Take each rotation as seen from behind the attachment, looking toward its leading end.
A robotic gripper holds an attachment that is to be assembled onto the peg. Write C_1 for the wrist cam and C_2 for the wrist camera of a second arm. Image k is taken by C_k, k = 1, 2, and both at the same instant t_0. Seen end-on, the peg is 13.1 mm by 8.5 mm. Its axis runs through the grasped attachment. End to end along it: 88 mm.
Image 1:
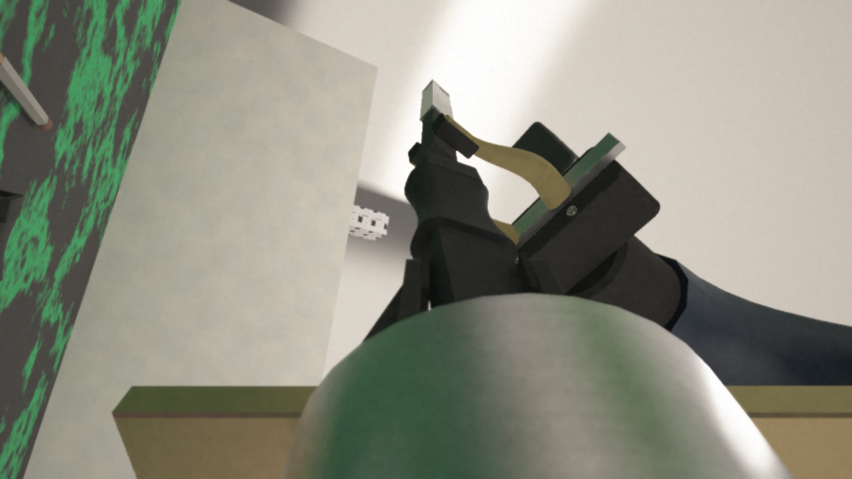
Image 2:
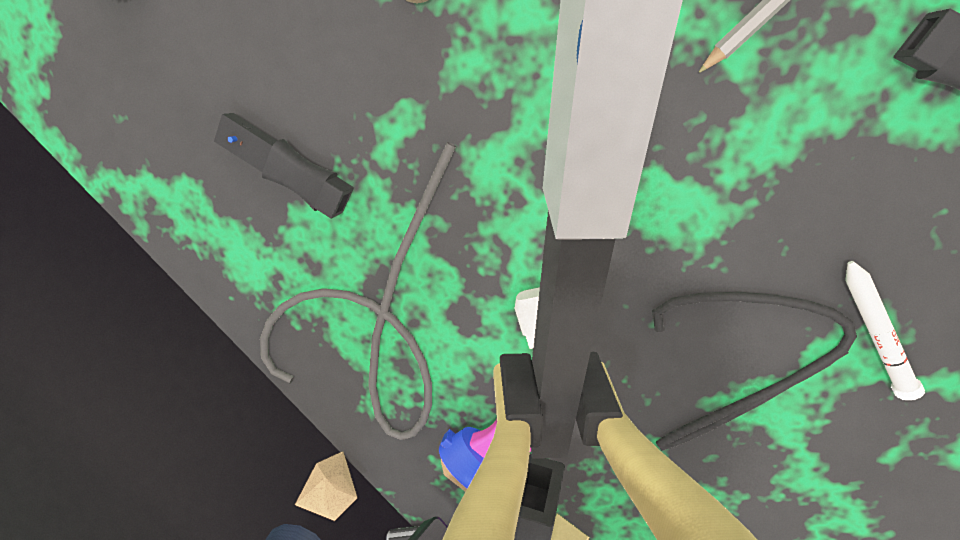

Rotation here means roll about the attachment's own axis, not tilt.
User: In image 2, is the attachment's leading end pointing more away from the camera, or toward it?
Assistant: Toward
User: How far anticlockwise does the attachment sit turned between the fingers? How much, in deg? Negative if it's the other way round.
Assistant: -21
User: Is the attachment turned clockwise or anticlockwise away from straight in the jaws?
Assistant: Clockwise
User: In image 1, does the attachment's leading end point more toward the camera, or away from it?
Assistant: Away
